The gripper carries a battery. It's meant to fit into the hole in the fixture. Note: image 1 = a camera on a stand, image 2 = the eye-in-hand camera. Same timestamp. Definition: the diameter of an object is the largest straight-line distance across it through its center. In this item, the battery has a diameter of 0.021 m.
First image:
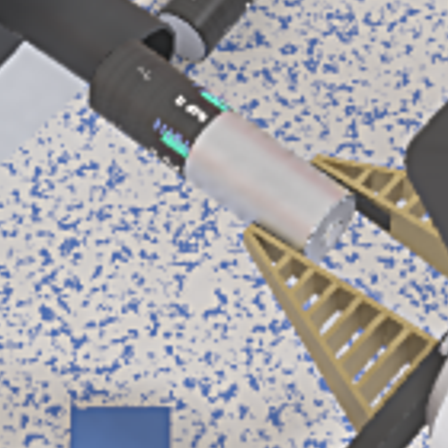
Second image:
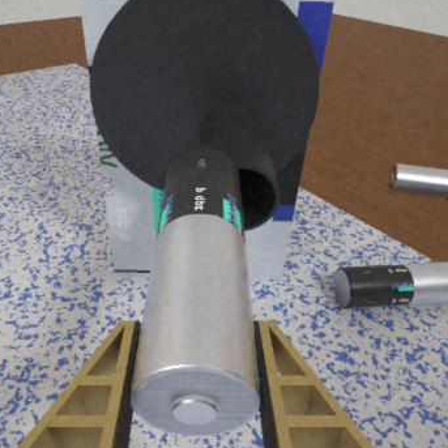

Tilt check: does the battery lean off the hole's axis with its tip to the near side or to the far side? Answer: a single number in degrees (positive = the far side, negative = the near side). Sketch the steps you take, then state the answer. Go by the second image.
Tip at (202, 177)
50 mm back along its center line: (198, 309)
If it were straight, that would be at (204, 306)
The difference has a component of 2.5 px to the far side
At about 3.52 px/mm, that's 2.5 / 3.52 = 0.7 mm
Its rear end leans asin(0.7 / 50) = 1° that way, so its tip points to the near side
Final answer: -1
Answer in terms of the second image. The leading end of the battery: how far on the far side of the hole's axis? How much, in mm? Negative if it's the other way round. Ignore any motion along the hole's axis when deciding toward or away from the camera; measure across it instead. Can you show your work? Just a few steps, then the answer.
The second image: tip at (202, 177), hole at (240, 199)
The first image: tip at (115, 75), hole at (145, 66)
Let g be the gap along the axis, d the offset away from the second image's camera, and s the offset to the right in the second image
s ≈ -10.5 mm
In the second image it looks -8.0 mm out along the axis: 0.55 g + 0.83 d + 0.06 s = -8.0
In the first image it looks -5.1 mm out along the axis: 0.9 g + 0.41 d + 0.17 s = -5.1
Solving: g = 0.5 mm, d = -9.2 mm
Final answer: -9.2
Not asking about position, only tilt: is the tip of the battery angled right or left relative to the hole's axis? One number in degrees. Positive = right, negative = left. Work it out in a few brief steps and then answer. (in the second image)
Tip at (202, 177)
50 mm back along its center line: (198, 309)
If it were straight, that would be at (204, 306)
The difference has a component of 6.4 px left
At about 5.08 px/mm, that's 6.4 / 5.08 = 1.3 mm
Its rear end leans asin(1.3 / 50) = 1° that way, so its tip points right
Final answer: 1
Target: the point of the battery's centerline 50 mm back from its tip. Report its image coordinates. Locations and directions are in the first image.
(266, 185)
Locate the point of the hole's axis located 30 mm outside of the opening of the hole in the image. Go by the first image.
(235, 126)
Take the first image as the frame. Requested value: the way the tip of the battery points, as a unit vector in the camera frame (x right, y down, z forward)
[-0.77, -0.59, 0.26]
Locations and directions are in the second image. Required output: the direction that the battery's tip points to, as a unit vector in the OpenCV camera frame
[0.02, -0.61, 0.80]
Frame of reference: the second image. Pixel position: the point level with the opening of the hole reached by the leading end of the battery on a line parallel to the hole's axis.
(202, 176)
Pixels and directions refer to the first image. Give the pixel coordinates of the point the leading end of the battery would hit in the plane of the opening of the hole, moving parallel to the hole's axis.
(113, 74)
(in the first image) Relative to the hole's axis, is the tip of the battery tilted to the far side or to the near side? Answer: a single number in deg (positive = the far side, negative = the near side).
0
